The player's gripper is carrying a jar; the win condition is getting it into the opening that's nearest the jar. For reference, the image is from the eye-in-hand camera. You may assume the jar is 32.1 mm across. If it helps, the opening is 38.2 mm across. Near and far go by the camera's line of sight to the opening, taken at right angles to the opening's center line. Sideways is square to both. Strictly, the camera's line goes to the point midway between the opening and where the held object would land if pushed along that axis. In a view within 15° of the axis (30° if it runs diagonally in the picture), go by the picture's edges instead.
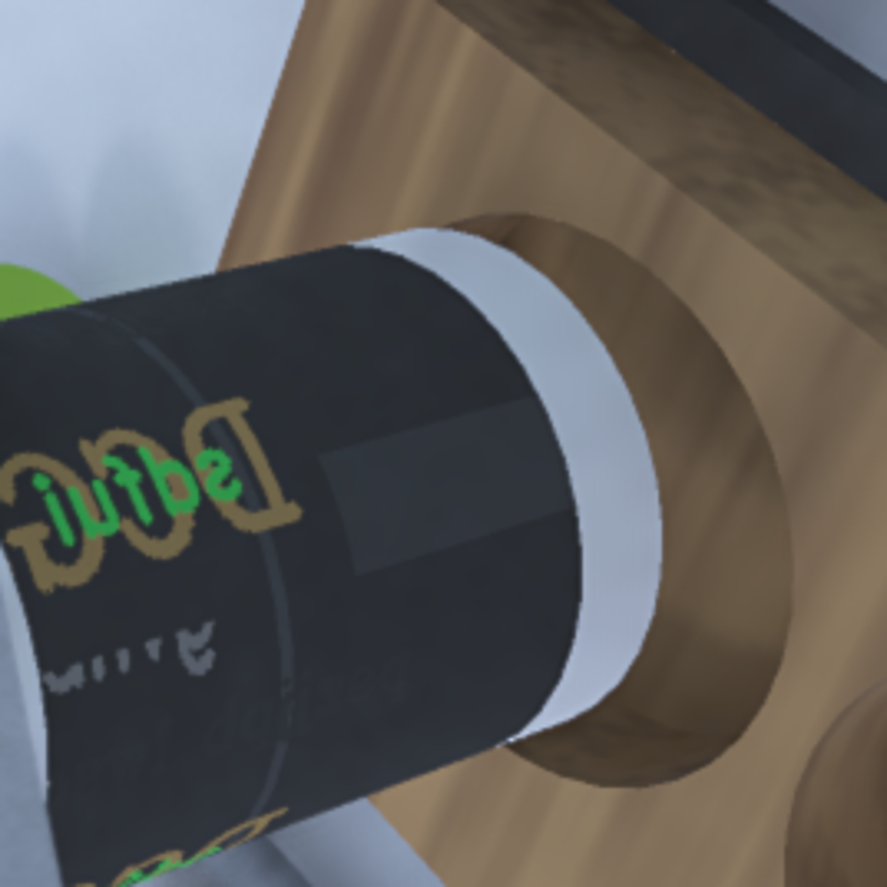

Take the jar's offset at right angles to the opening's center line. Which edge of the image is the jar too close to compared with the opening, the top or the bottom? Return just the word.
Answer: top
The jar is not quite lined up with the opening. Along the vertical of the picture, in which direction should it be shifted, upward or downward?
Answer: Downward
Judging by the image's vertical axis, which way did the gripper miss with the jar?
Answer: Up
